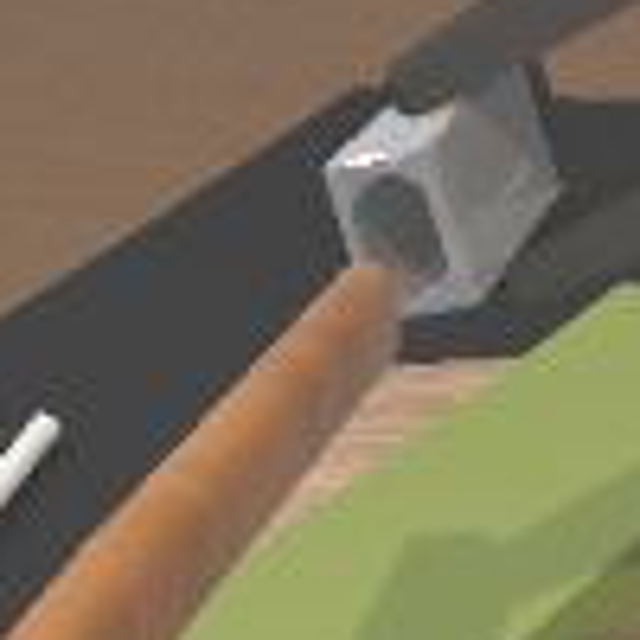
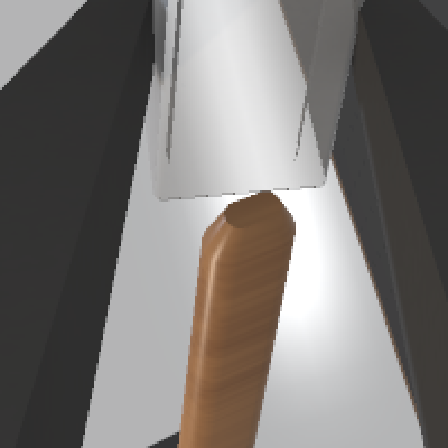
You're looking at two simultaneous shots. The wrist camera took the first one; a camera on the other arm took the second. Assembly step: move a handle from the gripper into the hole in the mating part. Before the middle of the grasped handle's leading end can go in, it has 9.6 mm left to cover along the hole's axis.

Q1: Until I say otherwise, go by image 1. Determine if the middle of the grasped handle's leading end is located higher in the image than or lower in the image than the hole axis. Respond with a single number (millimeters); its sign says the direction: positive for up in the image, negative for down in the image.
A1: -2.6

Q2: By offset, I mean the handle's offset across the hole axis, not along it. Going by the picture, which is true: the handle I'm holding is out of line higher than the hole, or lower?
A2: lower

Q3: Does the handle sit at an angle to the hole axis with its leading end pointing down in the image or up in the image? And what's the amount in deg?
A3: 0°

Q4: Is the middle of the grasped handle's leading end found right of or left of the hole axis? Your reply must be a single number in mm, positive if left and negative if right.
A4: -0.9

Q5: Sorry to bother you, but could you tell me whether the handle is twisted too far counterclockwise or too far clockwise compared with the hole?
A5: Clockwise
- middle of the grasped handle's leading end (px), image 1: (381, 300)
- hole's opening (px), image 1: (399, 237)
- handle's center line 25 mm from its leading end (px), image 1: (291, 407)
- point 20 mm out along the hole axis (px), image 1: (333, 310)
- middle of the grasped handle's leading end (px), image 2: (253, 209)
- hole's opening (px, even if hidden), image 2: (232, 147)
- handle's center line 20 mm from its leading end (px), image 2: (235, 322)
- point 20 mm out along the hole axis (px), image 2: (216, 271)
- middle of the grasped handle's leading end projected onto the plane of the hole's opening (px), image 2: (262, 146)
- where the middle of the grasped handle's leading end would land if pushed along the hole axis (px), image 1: (411, 265)
